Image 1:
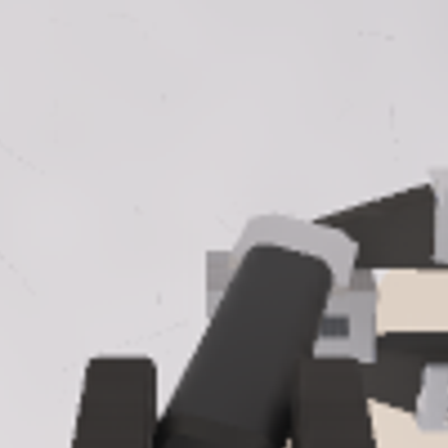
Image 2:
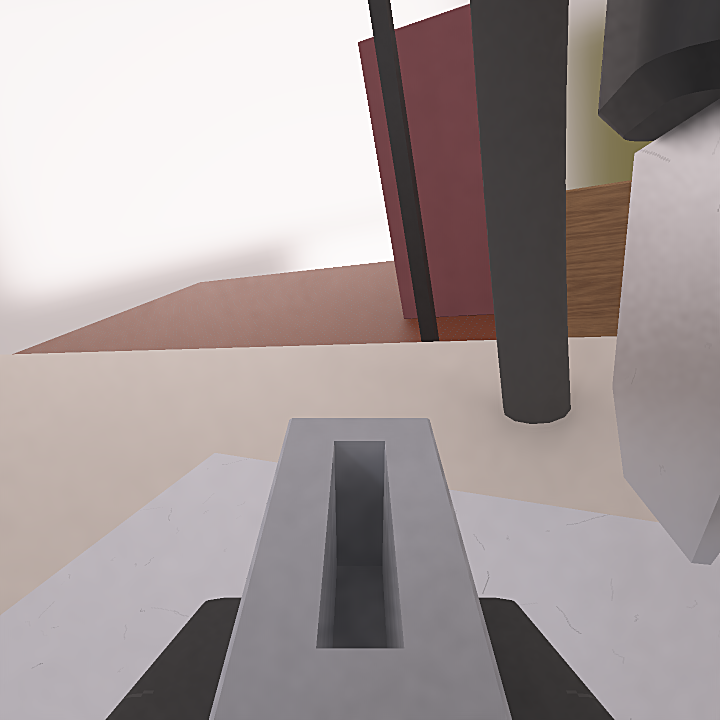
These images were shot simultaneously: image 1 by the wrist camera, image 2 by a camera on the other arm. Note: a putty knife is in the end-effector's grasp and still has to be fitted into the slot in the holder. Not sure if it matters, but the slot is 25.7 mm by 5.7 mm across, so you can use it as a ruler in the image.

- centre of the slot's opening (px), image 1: (291, 327)
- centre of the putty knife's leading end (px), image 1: (307, 224)
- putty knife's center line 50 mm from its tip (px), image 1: (269, 319)
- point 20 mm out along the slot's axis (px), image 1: (296, 367)
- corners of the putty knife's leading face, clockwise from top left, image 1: (274, 213), (341, 230), (340, 235), (273, 218)
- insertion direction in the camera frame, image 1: [0.00, -0.47, 0.88]
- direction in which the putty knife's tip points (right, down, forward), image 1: [0.19, -0.46, 0.87]
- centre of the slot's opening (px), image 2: (359, 516)
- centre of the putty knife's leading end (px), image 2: (659, 513)
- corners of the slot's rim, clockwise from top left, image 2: (334, 441), (384, 441), (404, 648), (316, 648)
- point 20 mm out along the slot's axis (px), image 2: (359, 297)
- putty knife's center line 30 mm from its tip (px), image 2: (706, 121)
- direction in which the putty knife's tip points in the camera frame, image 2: [0.00, 0.98, 0.18]
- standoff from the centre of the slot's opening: 2.5 mm
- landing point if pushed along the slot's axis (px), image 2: (653, 537)
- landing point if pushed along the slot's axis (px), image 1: (306, 220)
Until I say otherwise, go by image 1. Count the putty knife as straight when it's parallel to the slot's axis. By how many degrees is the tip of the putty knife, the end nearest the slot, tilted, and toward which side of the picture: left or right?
11° to the right
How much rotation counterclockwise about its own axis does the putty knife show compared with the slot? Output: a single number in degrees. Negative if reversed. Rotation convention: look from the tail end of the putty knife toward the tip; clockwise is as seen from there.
-11
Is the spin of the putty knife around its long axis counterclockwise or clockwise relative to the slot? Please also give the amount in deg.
clockwise, 11°
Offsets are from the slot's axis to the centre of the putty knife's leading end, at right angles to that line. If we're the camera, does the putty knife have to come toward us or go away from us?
away from us
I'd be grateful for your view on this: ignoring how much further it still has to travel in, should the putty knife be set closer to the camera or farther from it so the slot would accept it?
farther
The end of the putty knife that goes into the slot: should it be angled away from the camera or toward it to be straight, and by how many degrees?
Toward the camera, 2°
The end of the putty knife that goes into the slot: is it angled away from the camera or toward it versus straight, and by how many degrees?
Away from the camera, 2°
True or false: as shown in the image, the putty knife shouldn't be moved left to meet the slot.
False
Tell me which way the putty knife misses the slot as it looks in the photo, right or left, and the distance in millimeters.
Right, 7.0 millimeters
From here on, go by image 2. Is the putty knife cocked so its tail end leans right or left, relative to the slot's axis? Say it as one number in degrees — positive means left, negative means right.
4
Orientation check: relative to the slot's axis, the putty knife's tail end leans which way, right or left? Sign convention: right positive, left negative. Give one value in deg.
-4
